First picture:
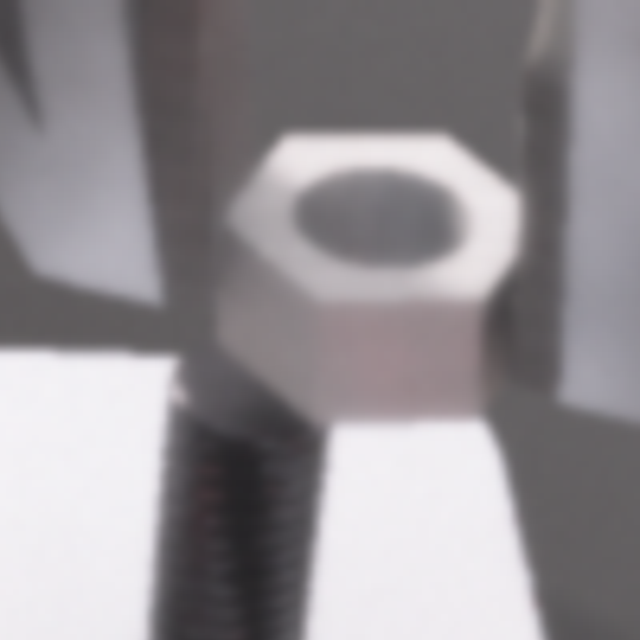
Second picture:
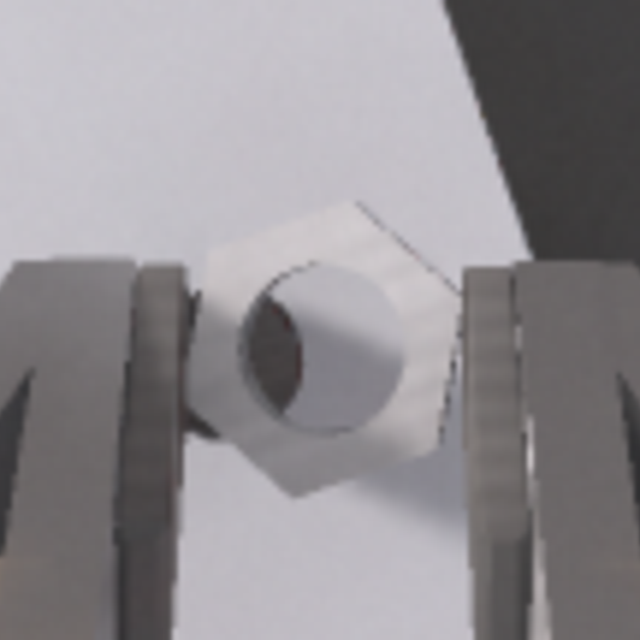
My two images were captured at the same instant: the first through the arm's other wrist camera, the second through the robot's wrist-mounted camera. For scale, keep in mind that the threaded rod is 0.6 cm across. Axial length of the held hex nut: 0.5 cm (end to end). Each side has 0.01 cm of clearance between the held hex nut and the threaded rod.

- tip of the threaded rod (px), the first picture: (252, 383)
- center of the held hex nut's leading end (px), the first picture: (376, 347)
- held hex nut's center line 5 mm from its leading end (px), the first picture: (382, 220)
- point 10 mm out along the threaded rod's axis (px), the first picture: (279, 129)
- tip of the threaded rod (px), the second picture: (225, 364)
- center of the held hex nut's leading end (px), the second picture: (330, 346)
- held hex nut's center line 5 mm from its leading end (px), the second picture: (322, 349)
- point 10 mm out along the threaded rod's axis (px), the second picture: (219, 368)
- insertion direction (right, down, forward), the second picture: [-0.01, 0.17, 0.99]
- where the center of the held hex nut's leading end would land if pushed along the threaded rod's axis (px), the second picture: (330, 345)
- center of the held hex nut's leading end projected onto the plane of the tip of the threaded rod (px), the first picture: (369, 400)
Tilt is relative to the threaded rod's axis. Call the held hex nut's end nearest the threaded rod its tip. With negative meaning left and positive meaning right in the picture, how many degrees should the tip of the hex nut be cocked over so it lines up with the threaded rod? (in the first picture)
-4°
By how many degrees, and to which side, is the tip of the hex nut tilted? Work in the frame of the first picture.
4° to the right
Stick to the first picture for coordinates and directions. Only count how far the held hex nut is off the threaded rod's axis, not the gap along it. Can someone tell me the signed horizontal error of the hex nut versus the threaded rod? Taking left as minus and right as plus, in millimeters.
+4.1 mm
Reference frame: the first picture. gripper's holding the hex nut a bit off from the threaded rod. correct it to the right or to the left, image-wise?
to the left
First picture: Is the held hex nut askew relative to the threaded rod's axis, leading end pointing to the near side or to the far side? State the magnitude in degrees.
0°
